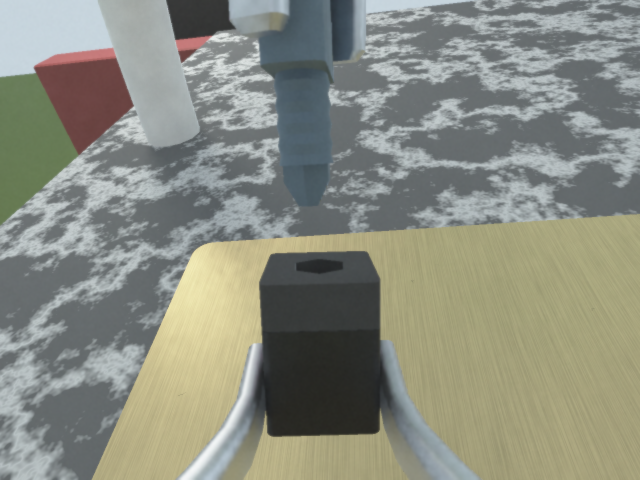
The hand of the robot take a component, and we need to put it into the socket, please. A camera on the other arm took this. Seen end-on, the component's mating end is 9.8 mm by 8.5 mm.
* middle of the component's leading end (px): (309, 205)
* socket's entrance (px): (319, 265)
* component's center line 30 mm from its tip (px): (299, 42)
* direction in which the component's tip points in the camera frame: [0.05, 0.98, 0.18]
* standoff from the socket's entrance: 12.7 mm
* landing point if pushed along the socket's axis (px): (310, 268)
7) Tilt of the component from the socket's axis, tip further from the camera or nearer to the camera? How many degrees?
nearer, 2°
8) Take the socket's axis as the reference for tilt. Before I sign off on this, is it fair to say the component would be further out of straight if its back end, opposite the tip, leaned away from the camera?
Yes
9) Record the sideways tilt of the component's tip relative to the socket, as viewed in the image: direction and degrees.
Right, 2°
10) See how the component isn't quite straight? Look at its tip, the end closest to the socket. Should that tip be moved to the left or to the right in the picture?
Left
